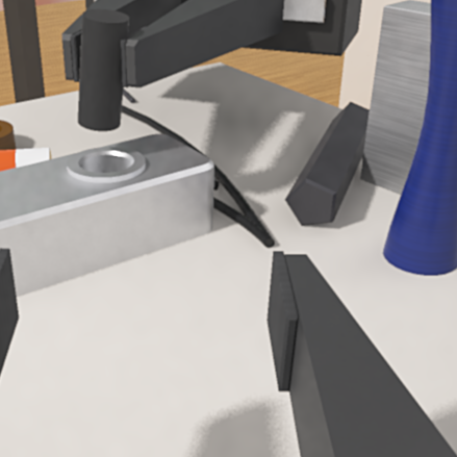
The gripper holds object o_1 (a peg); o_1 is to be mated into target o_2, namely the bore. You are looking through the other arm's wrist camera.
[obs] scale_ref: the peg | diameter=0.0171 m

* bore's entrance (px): (106, 161)
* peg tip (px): (99, 122)
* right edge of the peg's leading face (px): (120, 124)
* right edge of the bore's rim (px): (130, 160)
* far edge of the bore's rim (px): (105, 152)
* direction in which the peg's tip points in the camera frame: [-0.11, 0.82, 0.55]
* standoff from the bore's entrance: 12.3 mm
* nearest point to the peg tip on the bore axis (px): (104, 131)
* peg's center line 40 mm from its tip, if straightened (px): (92, 18)
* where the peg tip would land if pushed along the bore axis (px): (100, 151)

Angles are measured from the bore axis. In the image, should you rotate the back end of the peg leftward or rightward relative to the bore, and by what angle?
Leftward, 7°

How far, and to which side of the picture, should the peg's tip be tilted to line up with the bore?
7° to the right

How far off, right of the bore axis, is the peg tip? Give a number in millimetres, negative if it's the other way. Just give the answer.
-1.8

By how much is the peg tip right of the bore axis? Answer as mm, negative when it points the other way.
-1.8

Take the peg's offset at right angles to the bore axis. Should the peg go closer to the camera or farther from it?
Closer

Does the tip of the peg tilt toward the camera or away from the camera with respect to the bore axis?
away

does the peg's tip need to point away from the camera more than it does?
no
